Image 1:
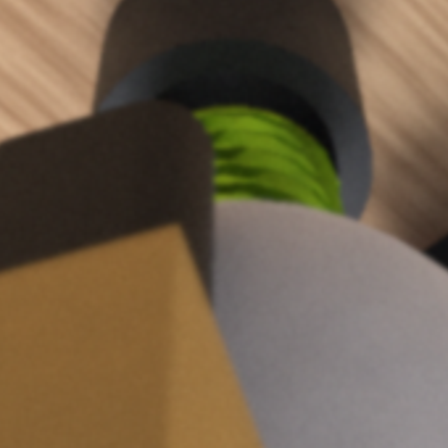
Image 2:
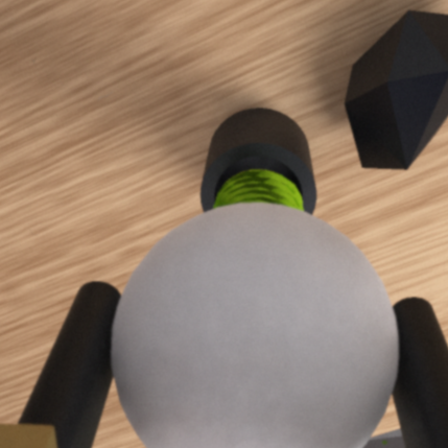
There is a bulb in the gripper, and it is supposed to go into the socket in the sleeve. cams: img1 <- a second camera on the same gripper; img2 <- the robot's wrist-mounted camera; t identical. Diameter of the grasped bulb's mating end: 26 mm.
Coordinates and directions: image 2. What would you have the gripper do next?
It's lined up and straight, so guide it straight in.
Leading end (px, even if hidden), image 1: [231, 200]
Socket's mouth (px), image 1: [228, 172]
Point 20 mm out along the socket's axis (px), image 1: [229, 257]
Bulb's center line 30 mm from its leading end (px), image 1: [234, 344]
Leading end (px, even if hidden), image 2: [258, 207]
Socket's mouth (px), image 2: [258, 197]
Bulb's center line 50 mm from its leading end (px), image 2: [255, 314]
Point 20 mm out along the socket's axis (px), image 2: [257, 230]
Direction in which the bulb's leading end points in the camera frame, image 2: [0.01, -0.47, 0.88]
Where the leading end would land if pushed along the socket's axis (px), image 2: [258, 196]
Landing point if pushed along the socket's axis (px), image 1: [230, 172]

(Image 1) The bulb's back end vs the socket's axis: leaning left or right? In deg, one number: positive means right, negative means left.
0.2
